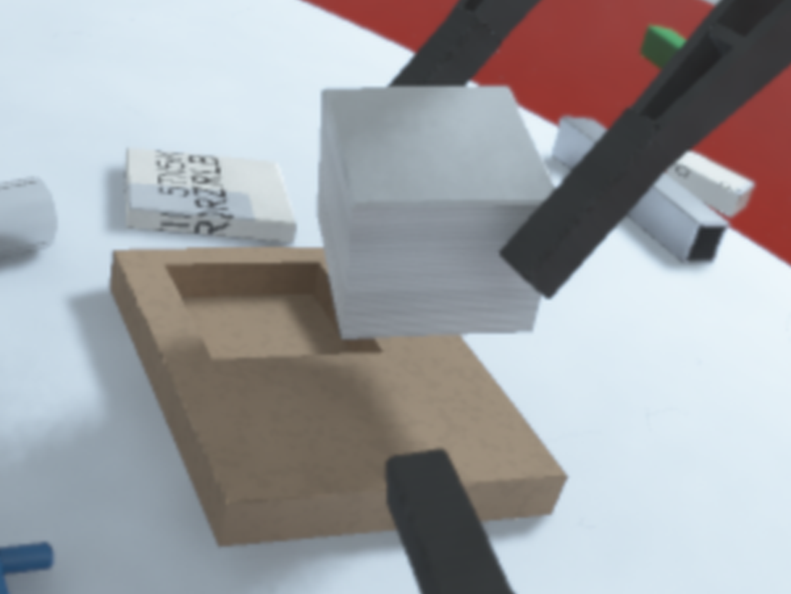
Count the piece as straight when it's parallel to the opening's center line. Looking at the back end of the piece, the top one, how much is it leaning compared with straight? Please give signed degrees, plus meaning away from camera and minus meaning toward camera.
-14°
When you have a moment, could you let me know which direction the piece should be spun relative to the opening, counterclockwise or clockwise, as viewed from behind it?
Counterclockwise
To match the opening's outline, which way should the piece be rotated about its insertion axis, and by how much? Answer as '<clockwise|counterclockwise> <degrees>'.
counterclockwise 13
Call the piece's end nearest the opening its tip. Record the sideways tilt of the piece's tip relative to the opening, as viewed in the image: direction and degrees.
Right, 6°
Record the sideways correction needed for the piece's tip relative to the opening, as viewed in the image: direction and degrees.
Left, 6°
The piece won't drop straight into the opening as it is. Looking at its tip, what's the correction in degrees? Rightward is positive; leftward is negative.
-6°
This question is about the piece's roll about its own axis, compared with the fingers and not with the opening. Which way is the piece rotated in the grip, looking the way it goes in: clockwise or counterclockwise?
clockwise
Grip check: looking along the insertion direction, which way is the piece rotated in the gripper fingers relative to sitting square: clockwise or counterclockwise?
Clockwise
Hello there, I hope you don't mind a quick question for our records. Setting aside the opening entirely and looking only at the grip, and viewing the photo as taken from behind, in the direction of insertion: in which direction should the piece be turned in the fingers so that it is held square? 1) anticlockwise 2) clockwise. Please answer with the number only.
1
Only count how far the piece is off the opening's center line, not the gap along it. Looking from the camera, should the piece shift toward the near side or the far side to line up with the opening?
Far side
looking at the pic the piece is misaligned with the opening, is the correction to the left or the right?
to the left
